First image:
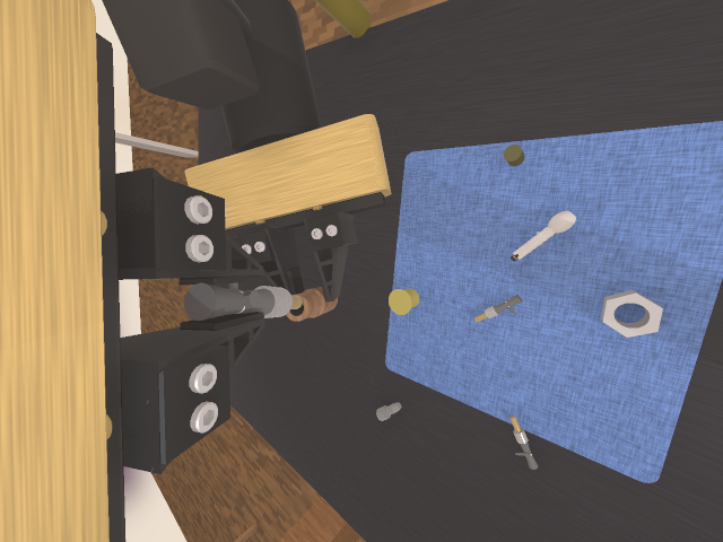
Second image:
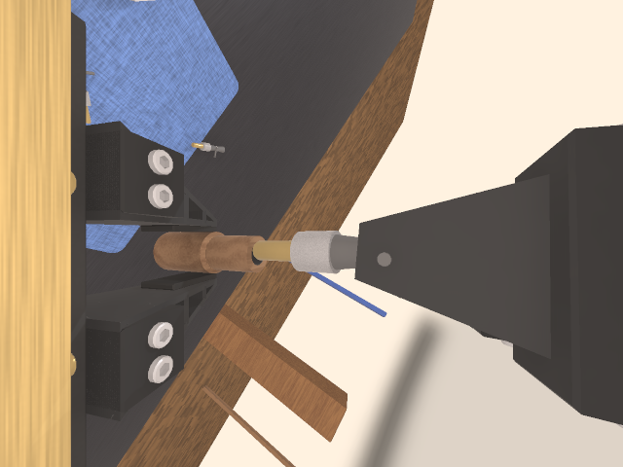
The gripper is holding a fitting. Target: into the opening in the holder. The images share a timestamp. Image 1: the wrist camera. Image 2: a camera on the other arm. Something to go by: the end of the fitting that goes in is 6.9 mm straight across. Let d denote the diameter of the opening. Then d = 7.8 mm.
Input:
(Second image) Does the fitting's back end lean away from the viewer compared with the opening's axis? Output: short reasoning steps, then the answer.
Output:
If it were straight, the fitting would be seen about 56° from end-on
It's seen about 50° from end-on
Its back end leans 56 - 50 = 6° toward the viewer, so its leading end points away from the viewer
So: no
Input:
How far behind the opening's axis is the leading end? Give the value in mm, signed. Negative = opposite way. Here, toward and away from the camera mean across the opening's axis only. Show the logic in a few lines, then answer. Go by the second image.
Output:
The second image: leading end at [258, 250], opening at [258, 254]
The first image: leading end at [296, 302], opening at [296, 308]
Let g be the gap along the axis, d the offset away from the second image's camera, and s the offset downward in the second image
s ≈ -1.4 mm
In the second image it looks 0.1 mm out along the axis: 0.83 g + 0.56 d + 0.01 s = 0.1
In the first image it looks -2.7 mm across the axis (down is positive): 0.98 d - 0.21 s = -2.7
Solving: g = 2.2 mm, d = -3.1 mm
So: -3.1
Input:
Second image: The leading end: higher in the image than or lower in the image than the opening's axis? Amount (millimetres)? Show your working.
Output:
Leading end at [258, 250], opening at [258, 254]
Gap along the axis ≈ 2.1 mm
Pushed straight in, it lands at [253, 250]
Its miss has a component of 3.9 px toward the top of the picture
Scale that way ≈ 2.76 px/mm
Offset = 3.9 / 2.76 = 1.4 mm
So: higher, 1.4 mm
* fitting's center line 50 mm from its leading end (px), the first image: [226, 301]
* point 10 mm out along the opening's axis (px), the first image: [286, 310]
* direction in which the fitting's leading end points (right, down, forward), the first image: [0.21, 0.11, 0.97]
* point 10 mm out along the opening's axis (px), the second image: [282, 255]
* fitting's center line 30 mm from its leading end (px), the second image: [337, 252]
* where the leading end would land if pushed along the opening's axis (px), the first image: [298, 301]
